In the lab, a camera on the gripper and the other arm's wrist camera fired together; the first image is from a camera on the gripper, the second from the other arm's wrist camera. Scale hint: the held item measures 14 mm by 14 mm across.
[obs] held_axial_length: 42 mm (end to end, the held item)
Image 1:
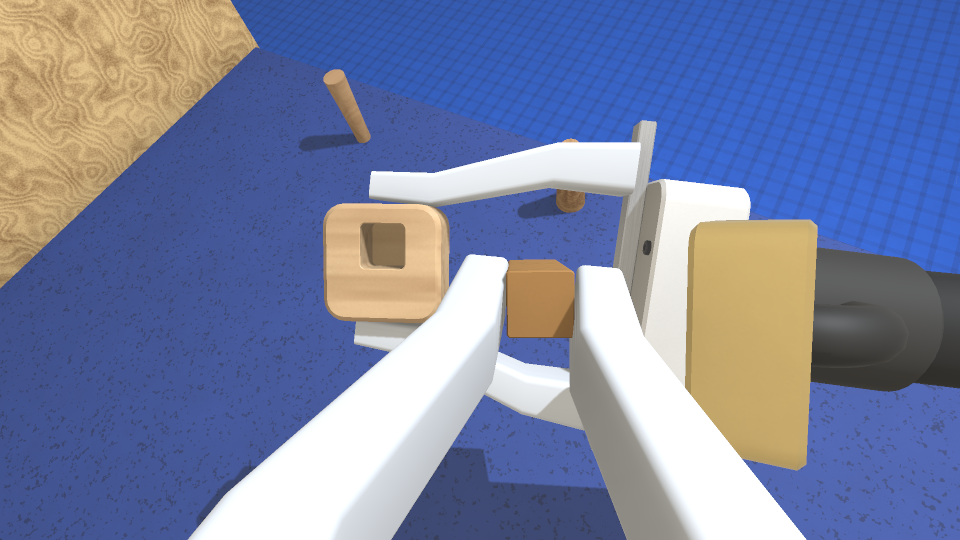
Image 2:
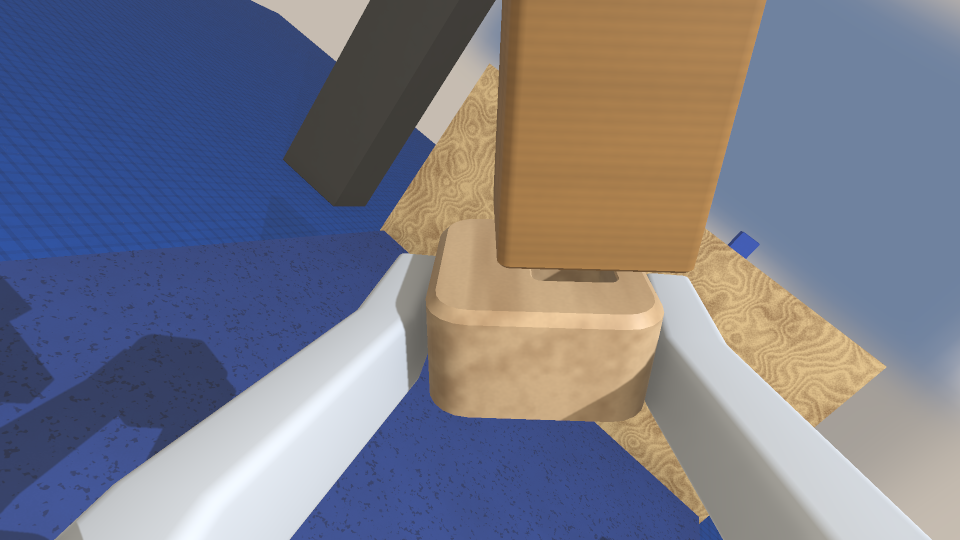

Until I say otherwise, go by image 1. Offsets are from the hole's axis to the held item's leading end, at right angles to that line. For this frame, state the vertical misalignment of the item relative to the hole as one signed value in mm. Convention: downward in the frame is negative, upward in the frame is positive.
-9 mm
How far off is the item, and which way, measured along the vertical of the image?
9 mm toward the bottom
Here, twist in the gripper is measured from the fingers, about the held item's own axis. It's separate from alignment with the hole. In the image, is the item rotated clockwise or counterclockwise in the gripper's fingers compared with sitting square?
counterclockwise
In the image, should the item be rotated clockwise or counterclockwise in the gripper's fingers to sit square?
clockwise
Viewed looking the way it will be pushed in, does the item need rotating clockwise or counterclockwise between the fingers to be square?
clockwise
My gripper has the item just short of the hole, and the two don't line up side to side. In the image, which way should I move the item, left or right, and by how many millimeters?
Left, 52 mm
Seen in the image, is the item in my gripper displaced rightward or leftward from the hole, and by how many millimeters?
Rightward, 52 mm
